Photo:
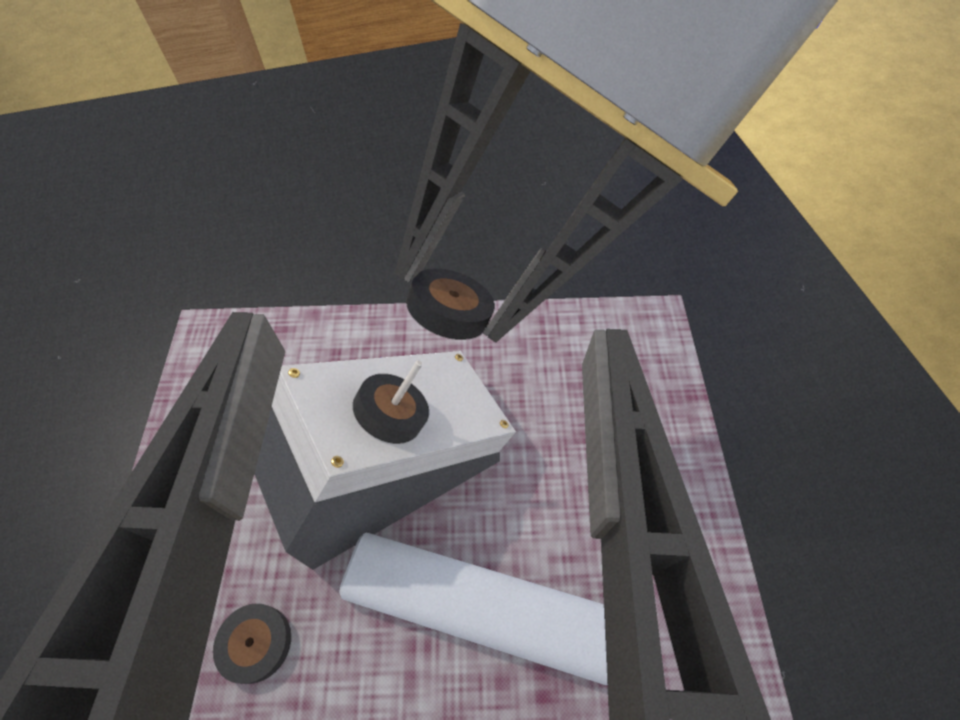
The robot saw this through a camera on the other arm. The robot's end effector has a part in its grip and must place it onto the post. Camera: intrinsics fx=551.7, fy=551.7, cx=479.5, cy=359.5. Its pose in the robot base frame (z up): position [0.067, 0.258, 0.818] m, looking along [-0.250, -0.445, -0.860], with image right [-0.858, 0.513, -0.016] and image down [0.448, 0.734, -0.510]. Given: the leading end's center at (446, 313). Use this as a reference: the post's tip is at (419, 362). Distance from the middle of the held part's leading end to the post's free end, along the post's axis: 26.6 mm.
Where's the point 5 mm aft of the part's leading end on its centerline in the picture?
(450, 303)

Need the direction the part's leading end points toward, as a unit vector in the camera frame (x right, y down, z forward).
[-0.33, 0.72, 0.60]

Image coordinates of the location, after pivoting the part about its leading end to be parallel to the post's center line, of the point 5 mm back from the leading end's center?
(452, 304)

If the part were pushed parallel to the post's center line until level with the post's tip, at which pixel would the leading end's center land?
(418, 358)

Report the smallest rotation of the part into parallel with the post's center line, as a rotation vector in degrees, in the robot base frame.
[-4, -8, -3]

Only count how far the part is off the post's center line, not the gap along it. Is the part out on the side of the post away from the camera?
Yes

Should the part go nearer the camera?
Yes

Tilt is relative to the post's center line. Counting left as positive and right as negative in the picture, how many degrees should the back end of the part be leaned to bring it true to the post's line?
-9°

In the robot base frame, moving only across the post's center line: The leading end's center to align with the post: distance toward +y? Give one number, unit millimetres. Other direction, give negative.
+2.2

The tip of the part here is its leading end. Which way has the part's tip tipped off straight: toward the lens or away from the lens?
Away from the lens, by 3°.

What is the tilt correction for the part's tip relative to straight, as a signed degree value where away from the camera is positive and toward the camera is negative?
-3°

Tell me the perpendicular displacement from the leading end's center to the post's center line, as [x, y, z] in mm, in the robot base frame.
[0.7, 2.2, 0.5]

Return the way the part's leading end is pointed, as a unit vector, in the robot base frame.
[0.46, 0.09, -0.88]
